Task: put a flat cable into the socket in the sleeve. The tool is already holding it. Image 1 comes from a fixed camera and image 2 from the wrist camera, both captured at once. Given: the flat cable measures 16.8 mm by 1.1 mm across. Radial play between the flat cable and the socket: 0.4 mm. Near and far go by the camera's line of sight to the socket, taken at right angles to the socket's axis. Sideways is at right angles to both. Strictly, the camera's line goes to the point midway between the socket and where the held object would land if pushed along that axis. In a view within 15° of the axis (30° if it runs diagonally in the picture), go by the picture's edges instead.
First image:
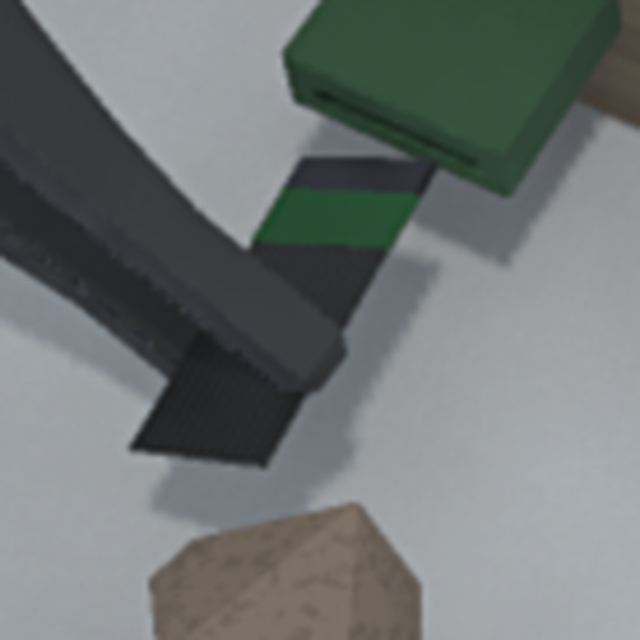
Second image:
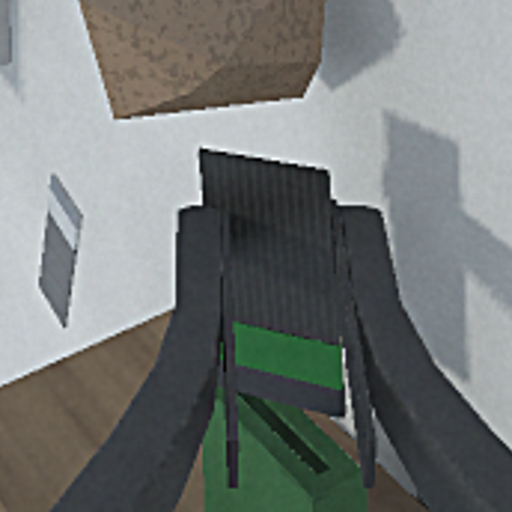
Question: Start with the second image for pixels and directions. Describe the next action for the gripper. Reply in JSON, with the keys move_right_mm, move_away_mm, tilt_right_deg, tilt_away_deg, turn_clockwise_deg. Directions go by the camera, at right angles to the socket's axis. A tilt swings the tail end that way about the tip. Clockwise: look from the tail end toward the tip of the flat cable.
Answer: {"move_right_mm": -0.2, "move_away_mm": 0.1, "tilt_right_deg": 3, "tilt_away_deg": -4, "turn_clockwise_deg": 30}
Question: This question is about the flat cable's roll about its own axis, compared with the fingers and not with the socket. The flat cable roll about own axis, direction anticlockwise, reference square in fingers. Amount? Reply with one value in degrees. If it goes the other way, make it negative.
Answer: -27
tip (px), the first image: (369, 160)
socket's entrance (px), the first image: (393, 129)
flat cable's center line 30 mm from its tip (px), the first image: (210, 432)
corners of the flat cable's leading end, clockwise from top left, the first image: (300, 155), (433, 158), (440, 166), (307, 162)
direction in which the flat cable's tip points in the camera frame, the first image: [0.37, -0.76, 0.54]
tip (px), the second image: (281, 399)
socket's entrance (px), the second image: (279, 425)
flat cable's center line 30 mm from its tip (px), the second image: (263, 181)
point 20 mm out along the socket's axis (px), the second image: (277, 289)
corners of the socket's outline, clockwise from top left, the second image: (233, 387), (245, 381), (330, 466), (317, 473)
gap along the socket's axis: 3.9 mm
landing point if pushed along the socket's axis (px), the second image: (281, 425)
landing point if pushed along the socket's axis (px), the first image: (391, 128)
